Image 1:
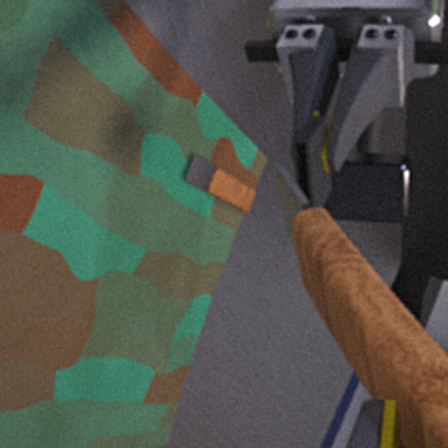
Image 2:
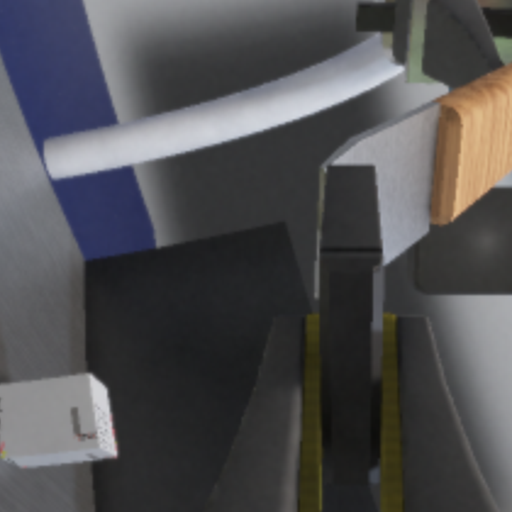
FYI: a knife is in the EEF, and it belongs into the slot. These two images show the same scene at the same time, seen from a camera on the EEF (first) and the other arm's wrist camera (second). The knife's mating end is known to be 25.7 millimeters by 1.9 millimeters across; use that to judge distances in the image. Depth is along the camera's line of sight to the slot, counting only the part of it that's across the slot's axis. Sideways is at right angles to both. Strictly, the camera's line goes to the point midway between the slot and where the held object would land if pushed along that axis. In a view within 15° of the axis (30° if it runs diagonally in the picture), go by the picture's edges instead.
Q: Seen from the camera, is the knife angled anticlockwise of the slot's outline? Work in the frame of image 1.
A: Yes
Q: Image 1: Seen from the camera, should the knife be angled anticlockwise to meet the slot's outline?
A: No
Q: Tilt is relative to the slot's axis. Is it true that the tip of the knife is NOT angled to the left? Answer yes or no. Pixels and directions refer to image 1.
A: no
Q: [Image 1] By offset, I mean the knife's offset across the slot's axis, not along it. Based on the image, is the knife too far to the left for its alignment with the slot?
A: Yes
